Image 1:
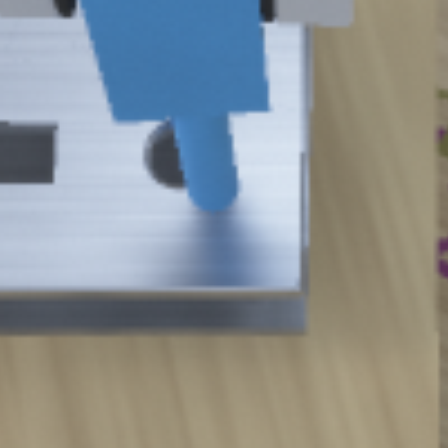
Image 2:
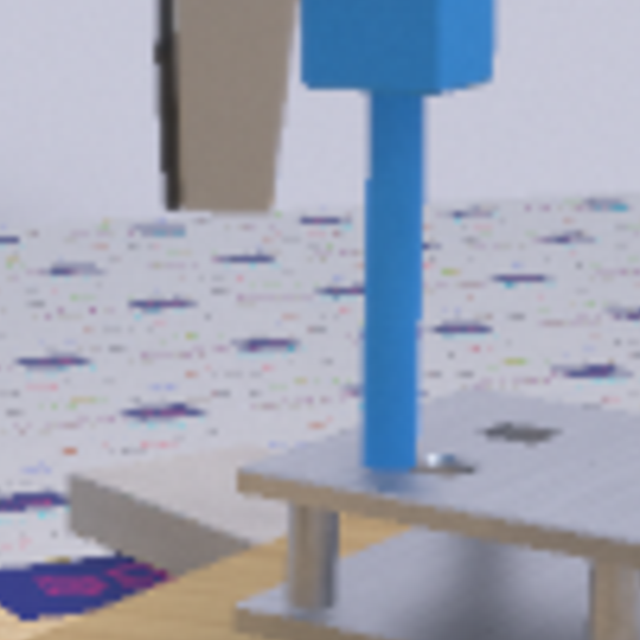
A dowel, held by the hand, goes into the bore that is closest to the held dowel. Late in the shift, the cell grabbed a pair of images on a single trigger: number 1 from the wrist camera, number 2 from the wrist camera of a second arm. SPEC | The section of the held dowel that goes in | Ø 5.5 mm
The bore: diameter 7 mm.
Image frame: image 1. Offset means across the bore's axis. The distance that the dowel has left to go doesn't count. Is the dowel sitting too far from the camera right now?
No
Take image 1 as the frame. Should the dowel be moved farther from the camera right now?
Yes
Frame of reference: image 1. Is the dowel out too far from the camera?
No
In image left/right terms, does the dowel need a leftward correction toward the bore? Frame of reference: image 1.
Yes
